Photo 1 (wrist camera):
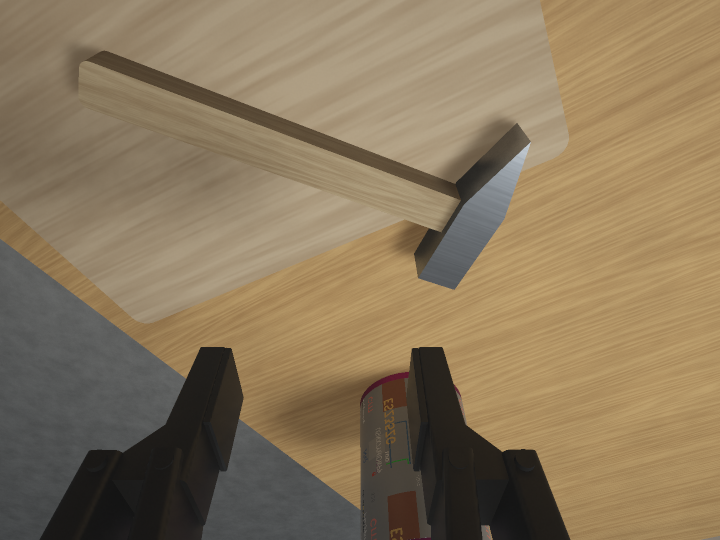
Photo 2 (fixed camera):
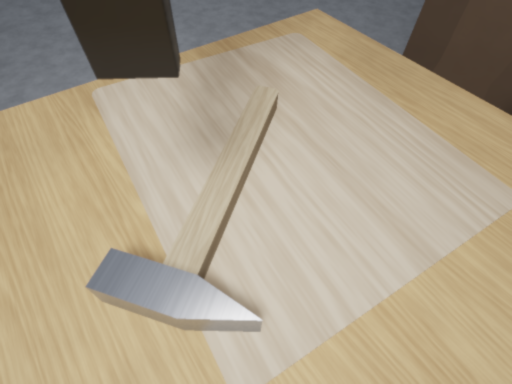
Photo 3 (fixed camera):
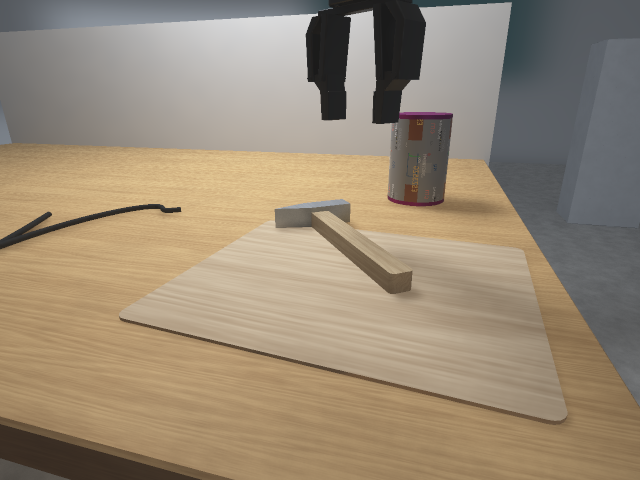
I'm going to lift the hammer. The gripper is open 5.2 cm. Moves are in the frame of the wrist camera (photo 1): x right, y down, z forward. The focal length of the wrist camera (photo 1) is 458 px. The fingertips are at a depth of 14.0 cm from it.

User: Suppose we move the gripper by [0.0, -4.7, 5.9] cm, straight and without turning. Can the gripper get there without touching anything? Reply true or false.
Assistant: true
